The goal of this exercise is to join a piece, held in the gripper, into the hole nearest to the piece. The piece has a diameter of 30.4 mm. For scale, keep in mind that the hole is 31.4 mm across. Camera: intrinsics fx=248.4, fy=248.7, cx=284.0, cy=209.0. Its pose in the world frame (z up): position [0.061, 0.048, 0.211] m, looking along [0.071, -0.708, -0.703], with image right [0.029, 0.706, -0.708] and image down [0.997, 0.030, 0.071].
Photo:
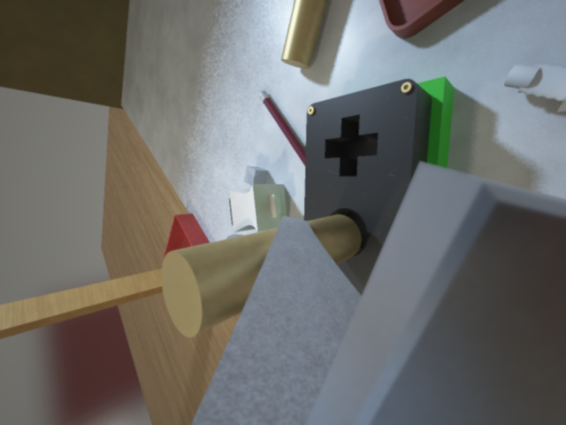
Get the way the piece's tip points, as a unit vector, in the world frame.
[-0.03, -0.05, -1.00]
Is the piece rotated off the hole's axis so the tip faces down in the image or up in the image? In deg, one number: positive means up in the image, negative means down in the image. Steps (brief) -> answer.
Tip at [340, 236]
50 mm back along its center line: [292, 253]
If it were straight, that would be at [289, 250]
The difference has a component of 3.8 px down in the image
At about 1.89 px/mm, that's 3.8 / 1.89 = 2.0 mm
Its back end leans asin(2.0 / 50) = 2° that way, so its tip points up in the image
So: 2
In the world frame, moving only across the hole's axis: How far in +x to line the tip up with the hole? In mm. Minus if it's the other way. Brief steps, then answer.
Move down in the image ≈ -2.0 mm, along [0.95, 0.31, 0.00]
Move away from the camera ≈ 2.3 mm, along [0.31, -0.95, 0.00]
x: -2.0 × 0.95 + 2.3 × 0.31 = -1.2 mm
So: -1.2
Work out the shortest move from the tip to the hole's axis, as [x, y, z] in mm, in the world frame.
[-1.1, -2.8, 0.0]
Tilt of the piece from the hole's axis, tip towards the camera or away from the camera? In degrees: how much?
away, 2°
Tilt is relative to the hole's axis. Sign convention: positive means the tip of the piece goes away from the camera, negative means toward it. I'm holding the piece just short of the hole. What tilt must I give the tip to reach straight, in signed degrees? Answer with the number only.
-2
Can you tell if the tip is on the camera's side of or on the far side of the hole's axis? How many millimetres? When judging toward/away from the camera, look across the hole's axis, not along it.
camera's side, 2.3 mm
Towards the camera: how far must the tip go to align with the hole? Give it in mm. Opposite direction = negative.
-2.3
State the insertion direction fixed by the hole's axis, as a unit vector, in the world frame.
[0.00, 0.00, -1.00]
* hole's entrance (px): [345, 232]
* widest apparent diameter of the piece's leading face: 45 px
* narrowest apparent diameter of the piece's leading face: 38 px
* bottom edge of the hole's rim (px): [351, 253]
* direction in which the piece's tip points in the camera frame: [0.67, -0.10, 0.74]
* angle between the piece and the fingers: 44°
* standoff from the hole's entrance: 11.3 mm
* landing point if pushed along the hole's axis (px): [348, 234]
